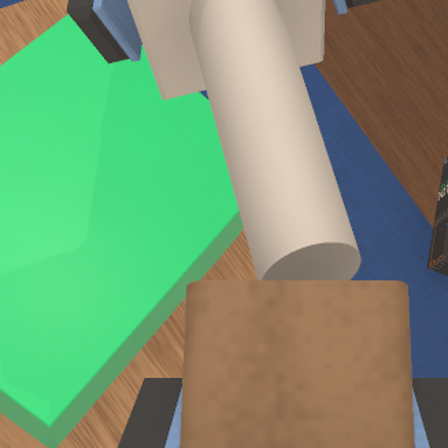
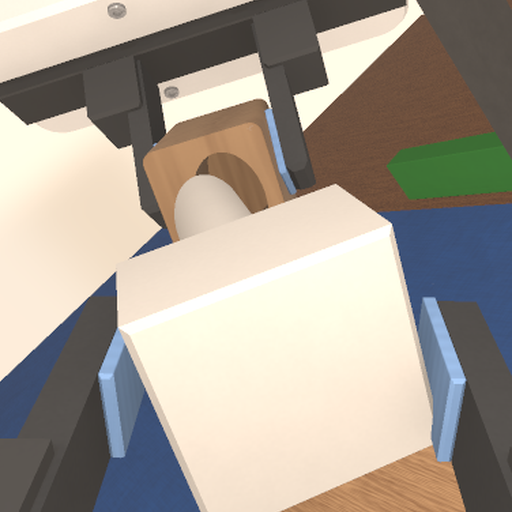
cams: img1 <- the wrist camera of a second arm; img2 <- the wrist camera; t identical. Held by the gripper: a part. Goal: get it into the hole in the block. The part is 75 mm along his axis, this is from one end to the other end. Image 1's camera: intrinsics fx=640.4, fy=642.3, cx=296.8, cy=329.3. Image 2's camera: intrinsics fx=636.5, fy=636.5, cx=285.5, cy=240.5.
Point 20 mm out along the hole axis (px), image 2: [222, 229]
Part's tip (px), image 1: [310, 276]
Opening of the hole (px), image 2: [231, 202]
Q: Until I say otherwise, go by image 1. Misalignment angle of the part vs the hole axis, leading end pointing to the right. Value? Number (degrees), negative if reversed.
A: 15
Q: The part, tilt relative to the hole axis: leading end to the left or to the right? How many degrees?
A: Right, 15°
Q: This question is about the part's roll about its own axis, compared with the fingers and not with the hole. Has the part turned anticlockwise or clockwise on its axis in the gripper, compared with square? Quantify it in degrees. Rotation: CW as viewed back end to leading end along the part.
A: Anticlockwise, 17°
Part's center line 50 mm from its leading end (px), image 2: [258, 312]
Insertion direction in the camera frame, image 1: [0.00, 0.97, -0.23]
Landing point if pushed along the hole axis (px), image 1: [311, 316]
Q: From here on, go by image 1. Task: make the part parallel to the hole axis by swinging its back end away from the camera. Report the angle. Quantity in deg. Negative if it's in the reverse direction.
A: -3
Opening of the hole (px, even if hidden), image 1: [281, 313]
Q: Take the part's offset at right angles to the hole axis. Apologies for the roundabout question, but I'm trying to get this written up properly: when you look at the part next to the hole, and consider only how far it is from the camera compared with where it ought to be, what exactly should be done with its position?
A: Move it closer to the camera
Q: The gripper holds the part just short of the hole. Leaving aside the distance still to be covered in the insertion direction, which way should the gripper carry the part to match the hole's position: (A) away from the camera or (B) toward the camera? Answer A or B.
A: B
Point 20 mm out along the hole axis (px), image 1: [281, 195]
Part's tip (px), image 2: [212, 224]
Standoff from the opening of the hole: 6.8 mm
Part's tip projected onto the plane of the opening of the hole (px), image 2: [216, 215]
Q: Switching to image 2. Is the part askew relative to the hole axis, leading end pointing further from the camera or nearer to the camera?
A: Further
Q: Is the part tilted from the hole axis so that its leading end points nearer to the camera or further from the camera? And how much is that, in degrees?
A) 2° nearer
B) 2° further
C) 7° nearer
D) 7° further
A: D
